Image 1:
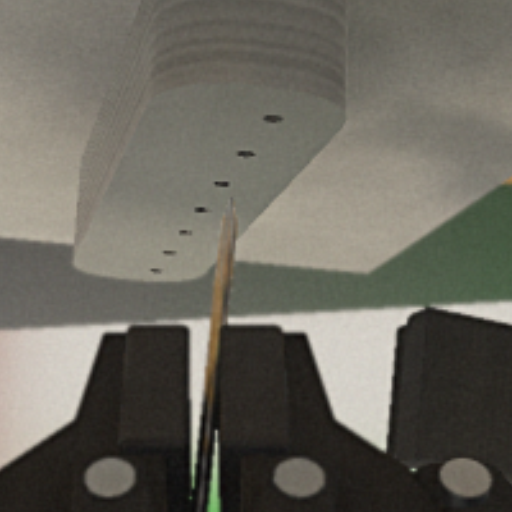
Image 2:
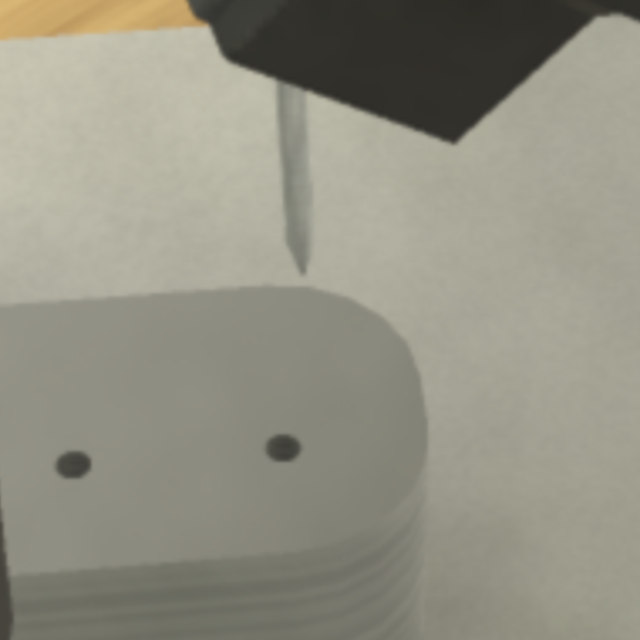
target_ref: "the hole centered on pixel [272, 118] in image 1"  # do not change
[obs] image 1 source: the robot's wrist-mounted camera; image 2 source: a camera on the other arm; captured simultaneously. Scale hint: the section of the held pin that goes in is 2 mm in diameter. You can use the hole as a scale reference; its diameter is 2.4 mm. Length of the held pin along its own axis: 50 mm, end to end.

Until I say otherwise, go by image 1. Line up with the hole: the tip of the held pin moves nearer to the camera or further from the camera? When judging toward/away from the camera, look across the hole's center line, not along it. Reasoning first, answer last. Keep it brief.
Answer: Image 1: tip at (231, 197), hole at (272, 118)
Image 2: tip at (302, 274), hole at (283, 448)
Let g be the gap along the axis, d the offset away from image 1's camera, and s the offset to the right in image 1
s ≈ -4.4 mm
In image 1 it looks 9.3 mm out along the axis: 0.94 g + 0.35 d + 0.01 s = 9.3
In image 2 it looks 1.7 mm across the axis (right is positive): -0.96 d + 0.28 s = 1.7
Solving: g = 11.1 mm, d = -3.1 mm
Answer: Further

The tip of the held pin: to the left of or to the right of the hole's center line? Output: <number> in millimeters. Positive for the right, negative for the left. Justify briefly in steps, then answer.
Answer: Tip at (231, 197), hole at (272, 118)
Gap along the axis ≈ 11.1 mm
Pushed straight in, it lands at (235, 108)
Its miss has a component of 37.2 px to the left
Scale that way ≈ 8.37 px/mm
Offset = 37.2 / 8.37 = 4.4 mm
Answer: -4.4

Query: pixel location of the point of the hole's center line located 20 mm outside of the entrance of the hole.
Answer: (266, 280)

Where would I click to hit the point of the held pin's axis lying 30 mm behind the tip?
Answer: (204, 459)

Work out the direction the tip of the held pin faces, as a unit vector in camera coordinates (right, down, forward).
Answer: [0.10, -0.96, 0.27]

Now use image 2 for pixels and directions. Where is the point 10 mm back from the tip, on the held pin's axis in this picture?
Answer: (294, 156)

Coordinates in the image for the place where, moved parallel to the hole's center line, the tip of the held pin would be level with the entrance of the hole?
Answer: (306, 390)

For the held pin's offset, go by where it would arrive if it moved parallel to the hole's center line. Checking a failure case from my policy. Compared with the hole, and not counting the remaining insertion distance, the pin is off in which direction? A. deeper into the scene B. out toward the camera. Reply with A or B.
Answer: A
